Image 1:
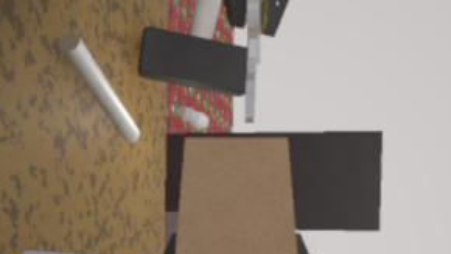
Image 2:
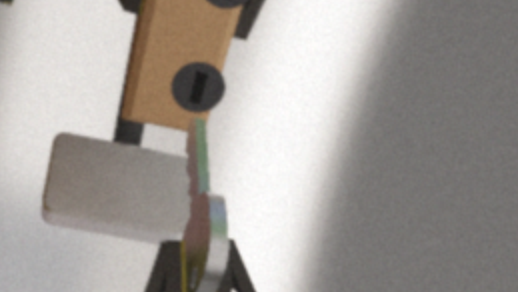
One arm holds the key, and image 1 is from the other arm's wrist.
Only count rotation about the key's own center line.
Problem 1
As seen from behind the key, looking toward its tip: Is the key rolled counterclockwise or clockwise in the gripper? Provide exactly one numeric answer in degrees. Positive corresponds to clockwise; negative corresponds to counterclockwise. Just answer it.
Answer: +19
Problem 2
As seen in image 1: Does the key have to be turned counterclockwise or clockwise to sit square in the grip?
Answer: Clockwise
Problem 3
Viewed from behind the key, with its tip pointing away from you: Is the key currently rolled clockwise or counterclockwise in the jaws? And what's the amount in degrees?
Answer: 19° clockwise
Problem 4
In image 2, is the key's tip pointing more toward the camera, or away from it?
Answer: Away
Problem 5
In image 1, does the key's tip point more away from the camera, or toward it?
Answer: Toward
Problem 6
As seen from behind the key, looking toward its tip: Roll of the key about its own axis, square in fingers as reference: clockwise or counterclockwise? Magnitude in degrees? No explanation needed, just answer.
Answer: 19° clockwise
